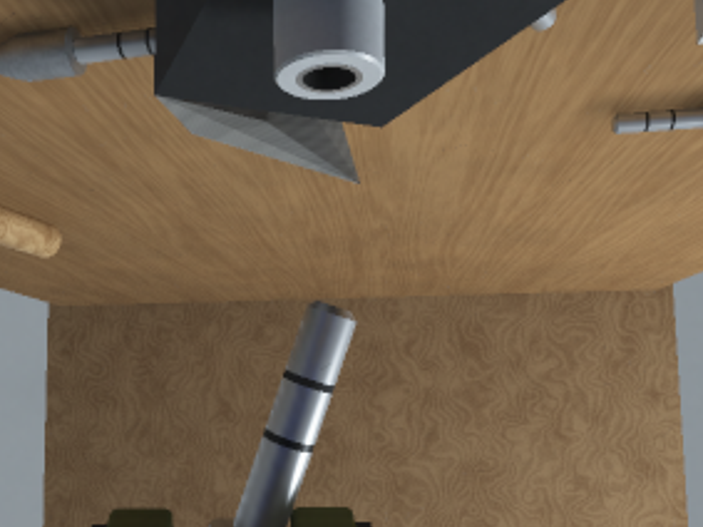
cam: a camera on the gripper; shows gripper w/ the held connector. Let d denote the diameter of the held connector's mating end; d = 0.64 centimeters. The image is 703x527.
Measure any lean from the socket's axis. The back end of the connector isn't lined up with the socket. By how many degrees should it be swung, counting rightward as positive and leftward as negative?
+19.5°
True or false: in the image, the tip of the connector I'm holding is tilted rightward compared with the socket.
True
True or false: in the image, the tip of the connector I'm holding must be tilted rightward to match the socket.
False
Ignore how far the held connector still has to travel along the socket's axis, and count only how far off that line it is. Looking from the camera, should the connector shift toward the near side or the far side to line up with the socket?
Far side
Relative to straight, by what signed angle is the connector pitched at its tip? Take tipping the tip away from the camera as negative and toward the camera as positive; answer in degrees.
+6.7°
